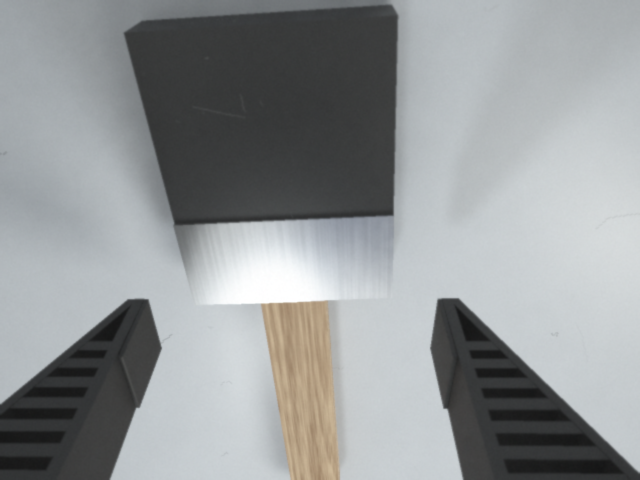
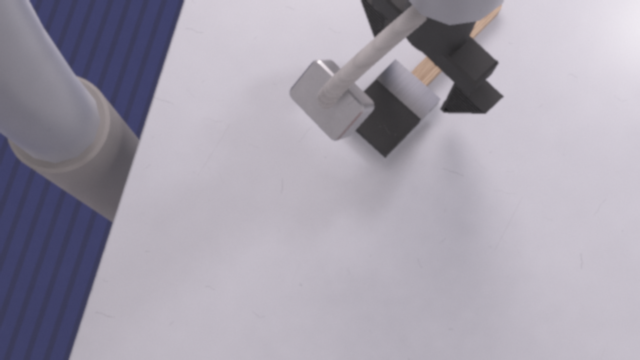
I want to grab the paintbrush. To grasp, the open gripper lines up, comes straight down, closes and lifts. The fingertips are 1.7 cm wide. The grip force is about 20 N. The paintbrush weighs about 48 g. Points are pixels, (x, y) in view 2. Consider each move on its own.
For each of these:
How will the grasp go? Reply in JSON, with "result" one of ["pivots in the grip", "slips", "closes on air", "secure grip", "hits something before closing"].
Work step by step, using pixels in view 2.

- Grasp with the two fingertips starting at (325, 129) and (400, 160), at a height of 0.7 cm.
Way in: clear.
The fingers overlap it by 0.5 cm from their tips.
They meet a corner or a slope.
That's too steep for friction to hold.
Answer: {"result": "slips"}

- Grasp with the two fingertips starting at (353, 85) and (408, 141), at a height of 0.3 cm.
Way in: clear.
The fingers overlap it by 0.9 cm from their tips.
Width at the pads: 5.4 cm
Once gripped, the pads press on it head-on.
Weight: about 48 g
Center of mass: (415, 83), 4.2 cm horizontally from the middle of where it's gripped
The pads can hold that.
Answer: {"result": "secure grip"}

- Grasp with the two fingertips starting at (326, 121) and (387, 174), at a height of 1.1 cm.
Way in: clear.
Between the pads: nothing. They close 0.4 cm to the side of it.
Answer: {"result": "closes on air"}

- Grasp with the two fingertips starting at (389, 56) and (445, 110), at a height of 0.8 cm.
Way in: clear.
The fingers overlap it by 0.5 cm from their tips.
Width at the pads: 5.4 cm
Once gripped, the pads press on it head-on.
Weight: about 48 g
Center of mass: (415, 83), 0.0 cm horizontally from the middle of where it's gripped
The pads can hold that.
Answer: {"result": "secure grip"}

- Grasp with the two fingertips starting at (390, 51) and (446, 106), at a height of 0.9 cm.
Way in: clear.
The fingers overlap it by 0.4 cm from their tips.
Width at the pads: 5.4 cm
Once gripped, the pads press on it head-on.
Weight: about 48 g
Center of mass: (415, 83), 0.1 cm horizontally from the middle of where it's gripped
The pads can hold that.
Answer: {"result": "secure grip"}
